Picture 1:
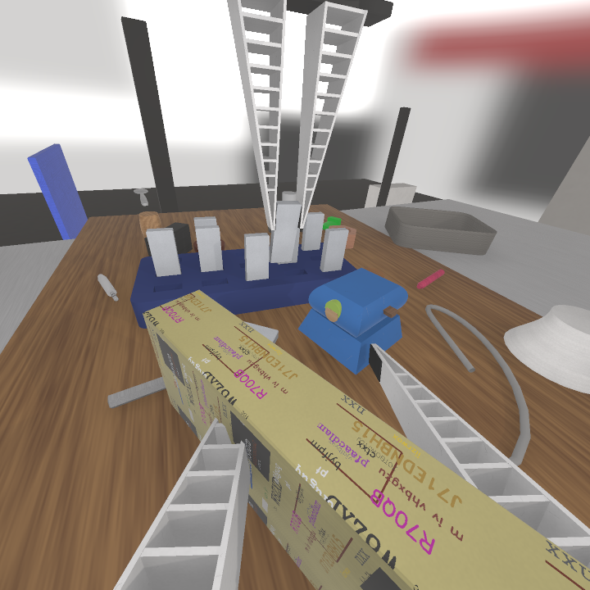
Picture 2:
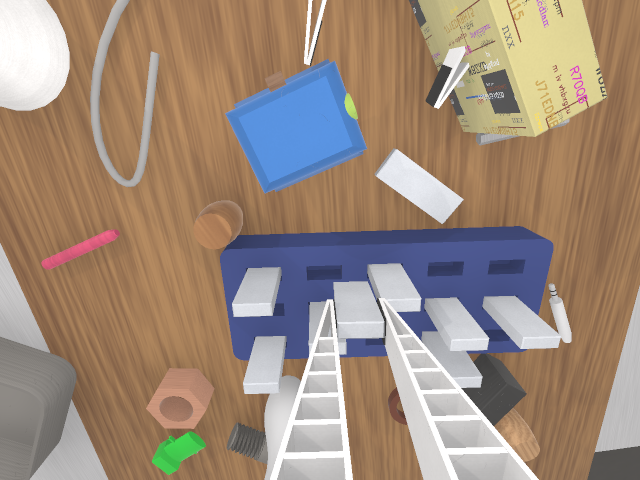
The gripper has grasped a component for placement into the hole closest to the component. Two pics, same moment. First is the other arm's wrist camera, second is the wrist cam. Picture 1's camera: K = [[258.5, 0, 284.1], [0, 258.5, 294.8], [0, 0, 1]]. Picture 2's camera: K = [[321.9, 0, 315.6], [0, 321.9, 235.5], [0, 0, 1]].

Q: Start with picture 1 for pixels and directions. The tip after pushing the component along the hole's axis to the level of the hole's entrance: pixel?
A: (279, 272)
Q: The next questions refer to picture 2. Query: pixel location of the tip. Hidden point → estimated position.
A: (350, 287)
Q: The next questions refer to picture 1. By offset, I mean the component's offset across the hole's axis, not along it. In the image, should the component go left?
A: No
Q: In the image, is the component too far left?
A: Yes
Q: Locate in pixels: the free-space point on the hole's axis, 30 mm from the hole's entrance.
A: (298, 242)
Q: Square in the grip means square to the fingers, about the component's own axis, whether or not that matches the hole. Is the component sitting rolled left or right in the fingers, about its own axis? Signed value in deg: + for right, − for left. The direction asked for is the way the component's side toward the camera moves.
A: 0
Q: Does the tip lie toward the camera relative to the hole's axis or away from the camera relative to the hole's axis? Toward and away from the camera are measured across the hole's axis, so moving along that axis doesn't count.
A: Toward
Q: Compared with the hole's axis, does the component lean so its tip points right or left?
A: Left
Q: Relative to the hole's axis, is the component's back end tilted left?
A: No
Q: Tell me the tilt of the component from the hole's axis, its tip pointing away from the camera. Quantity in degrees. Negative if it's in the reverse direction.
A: 9
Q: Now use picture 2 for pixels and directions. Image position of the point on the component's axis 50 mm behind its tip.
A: (359, 326)
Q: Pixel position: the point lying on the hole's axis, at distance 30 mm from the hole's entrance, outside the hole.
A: (325, 298)
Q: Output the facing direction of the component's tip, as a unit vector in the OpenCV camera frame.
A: [0.03, -0.17, 0.98]
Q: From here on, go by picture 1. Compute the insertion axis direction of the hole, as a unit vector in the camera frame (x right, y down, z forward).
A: [-0.05, 0.83, 0.55]
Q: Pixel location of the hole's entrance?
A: (295, 272)
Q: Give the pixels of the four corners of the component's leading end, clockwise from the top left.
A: (269, 259), (288, 257), (290, 261), (271, 263)
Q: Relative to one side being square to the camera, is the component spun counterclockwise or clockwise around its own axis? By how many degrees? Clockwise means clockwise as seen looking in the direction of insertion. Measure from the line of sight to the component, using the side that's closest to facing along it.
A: Counterclockwise, 22°
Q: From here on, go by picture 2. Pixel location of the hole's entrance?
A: (324, 272)
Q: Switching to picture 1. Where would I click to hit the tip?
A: (279, 260)
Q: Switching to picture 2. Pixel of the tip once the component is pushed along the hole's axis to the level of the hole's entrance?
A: (348, 277)
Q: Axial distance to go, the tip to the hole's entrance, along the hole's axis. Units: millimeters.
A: 12.4 mm
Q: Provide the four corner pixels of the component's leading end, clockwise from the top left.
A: (334, 282), (366, 282), (366, 292), (334, 293)
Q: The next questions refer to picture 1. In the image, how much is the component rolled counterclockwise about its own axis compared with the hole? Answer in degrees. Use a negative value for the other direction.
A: 0
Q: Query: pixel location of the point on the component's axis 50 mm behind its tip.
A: (287, 207)
